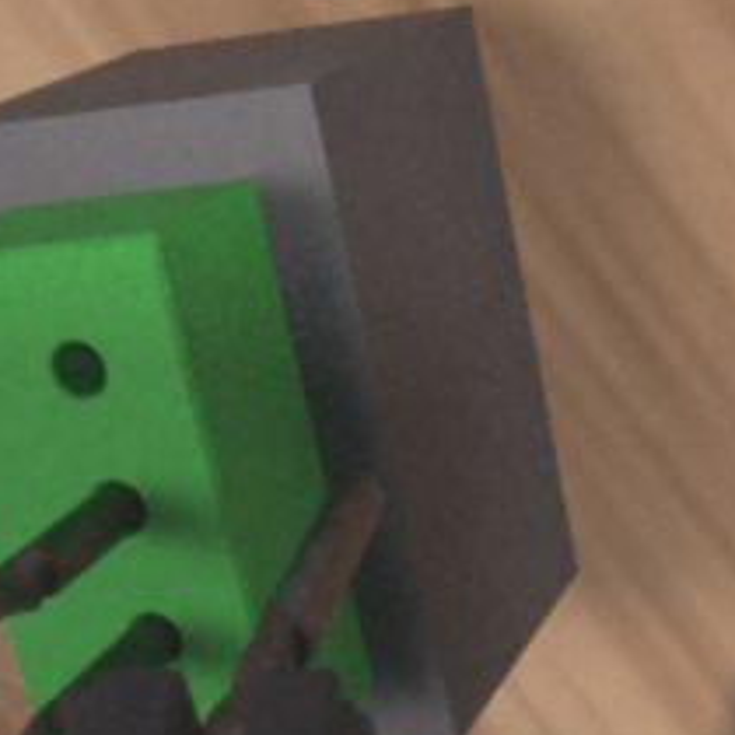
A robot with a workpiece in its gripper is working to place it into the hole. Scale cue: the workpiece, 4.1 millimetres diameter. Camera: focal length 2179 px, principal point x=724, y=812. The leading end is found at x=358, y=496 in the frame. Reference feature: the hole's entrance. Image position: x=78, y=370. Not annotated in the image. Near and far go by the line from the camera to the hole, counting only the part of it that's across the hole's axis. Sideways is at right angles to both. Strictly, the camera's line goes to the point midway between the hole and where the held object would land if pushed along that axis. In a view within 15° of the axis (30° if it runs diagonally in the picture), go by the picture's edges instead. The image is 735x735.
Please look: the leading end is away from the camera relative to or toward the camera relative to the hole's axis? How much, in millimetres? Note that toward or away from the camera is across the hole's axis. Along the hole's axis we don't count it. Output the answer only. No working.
13 mm toward

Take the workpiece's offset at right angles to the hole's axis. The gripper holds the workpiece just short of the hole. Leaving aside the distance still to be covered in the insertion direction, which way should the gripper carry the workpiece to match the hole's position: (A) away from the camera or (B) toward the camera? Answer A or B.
A

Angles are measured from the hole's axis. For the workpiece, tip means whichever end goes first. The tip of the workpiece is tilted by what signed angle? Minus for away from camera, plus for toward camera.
-11°

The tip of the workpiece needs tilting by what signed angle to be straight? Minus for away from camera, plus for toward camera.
+11°

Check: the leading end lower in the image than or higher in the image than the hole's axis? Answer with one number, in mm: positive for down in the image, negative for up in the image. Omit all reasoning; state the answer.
19

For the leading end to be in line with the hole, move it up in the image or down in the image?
up

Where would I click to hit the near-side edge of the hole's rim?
x=97, y=354

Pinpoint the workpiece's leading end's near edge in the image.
x=374, y=483

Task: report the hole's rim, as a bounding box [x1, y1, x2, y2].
[51, 341, 105, 398]

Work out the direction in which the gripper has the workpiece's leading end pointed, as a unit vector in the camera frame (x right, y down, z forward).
[0.00, -0.43, 0.90]

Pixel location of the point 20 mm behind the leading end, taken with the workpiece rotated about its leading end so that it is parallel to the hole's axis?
x=254, y=600

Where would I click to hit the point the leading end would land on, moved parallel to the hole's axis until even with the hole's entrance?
x=368, y=486
